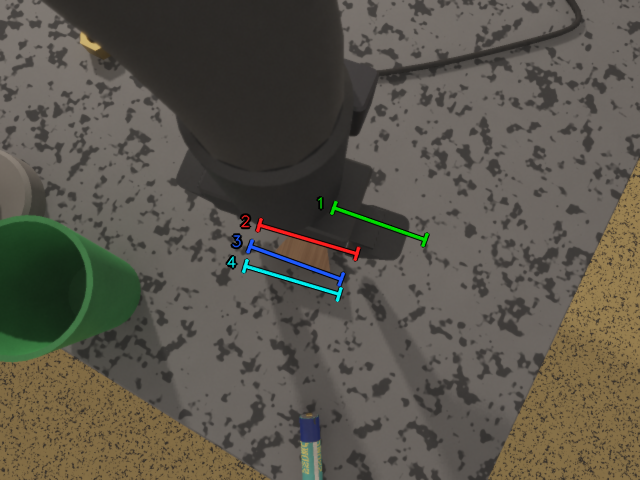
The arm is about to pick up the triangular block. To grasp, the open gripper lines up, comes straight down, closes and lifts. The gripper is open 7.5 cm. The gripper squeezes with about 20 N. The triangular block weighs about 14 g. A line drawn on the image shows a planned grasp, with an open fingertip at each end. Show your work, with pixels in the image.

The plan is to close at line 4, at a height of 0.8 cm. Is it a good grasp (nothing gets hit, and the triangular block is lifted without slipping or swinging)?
Open fingertips: (245, 266) and (339, 294)
Way in: clear.
Between the pads: nothing. They close 0.7 cm to the side of it.
Answer: No
